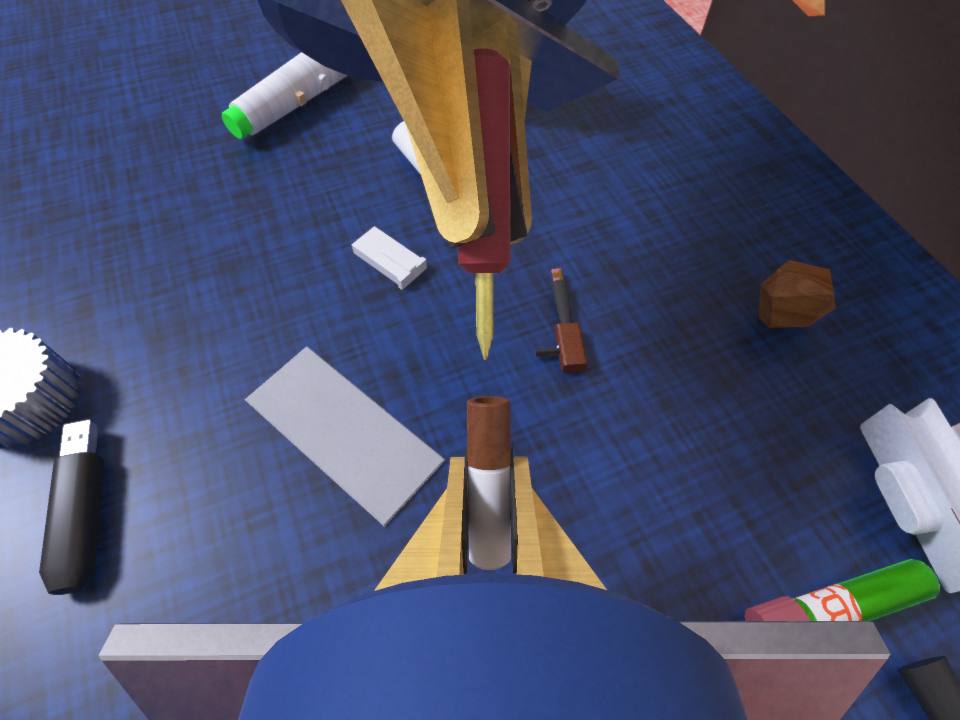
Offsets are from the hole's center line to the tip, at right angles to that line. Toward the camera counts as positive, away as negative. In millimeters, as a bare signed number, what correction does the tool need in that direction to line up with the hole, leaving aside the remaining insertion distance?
1.8
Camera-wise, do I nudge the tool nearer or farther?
nearer
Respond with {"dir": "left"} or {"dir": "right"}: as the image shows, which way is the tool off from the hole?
{"dir": "left"}
